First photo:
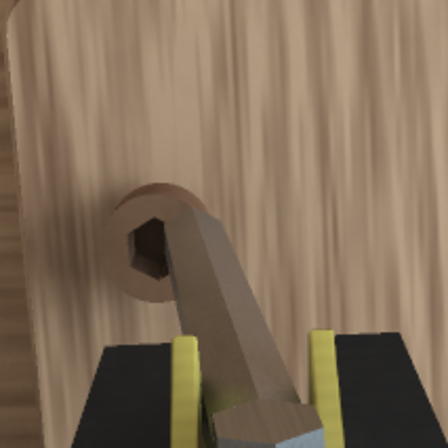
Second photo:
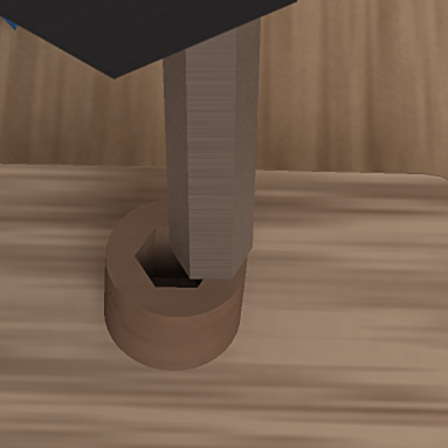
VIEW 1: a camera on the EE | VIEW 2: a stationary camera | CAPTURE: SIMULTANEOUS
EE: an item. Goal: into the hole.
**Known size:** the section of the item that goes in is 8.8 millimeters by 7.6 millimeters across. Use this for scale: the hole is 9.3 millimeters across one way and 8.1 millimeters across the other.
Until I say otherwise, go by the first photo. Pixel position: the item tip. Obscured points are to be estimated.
(193, 237)
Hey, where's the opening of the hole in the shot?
(156, 249)
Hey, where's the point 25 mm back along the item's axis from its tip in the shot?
(209, 288)
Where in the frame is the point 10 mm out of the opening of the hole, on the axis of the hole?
(151, 263)
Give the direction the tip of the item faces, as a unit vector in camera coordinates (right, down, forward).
[-0.17, -0.26, 0.95]
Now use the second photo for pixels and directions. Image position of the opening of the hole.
(176, 256)
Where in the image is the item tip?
(211, 249)
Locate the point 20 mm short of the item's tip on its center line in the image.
(211, 154)
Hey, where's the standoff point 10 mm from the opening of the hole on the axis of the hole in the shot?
(180, 205)
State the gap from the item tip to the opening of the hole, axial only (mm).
10
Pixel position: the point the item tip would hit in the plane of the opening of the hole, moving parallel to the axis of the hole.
(206, 301)
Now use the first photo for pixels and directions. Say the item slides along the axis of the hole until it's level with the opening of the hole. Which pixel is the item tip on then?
(195, 224)
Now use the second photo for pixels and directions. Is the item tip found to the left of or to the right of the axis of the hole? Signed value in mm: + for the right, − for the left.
4
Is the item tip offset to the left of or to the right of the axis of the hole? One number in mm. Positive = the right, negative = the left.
4
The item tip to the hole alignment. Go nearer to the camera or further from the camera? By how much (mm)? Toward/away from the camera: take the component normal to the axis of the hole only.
6 mm further
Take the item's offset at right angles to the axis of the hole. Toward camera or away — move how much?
6 mm away from the camera.
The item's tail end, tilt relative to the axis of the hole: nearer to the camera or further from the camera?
Nearer
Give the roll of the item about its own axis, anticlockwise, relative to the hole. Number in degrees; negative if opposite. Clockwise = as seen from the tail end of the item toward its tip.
-0.3
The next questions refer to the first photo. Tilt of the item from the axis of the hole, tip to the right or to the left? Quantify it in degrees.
6.3° left
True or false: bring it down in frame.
True
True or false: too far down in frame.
False
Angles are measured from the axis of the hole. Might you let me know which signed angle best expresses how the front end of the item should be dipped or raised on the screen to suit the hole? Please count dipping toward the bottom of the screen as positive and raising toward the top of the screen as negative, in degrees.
+2.9°
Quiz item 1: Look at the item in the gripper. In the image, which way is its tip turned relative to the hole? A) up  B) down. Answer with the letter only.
A
